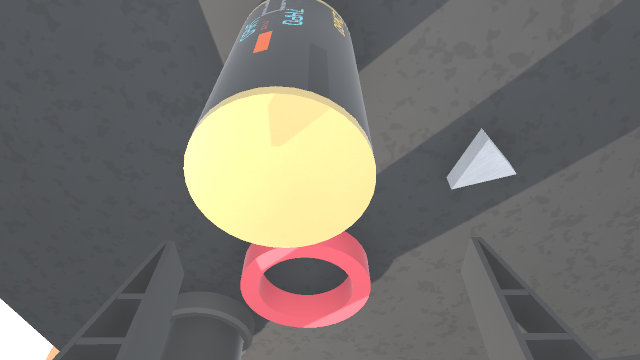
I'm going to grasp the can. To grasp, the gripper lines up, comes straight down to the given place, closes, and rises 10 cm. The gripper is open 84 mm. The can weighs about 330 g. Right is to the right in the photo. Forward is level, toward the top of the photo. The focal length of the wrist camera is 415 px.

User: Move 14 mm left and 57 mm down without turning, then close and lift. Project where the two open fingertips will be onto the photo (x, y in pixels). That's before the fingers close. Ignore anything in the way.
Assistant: (182, 152) and (390, 150)

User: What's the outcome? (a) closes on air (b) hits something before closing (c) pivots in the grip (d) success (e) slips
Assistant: d
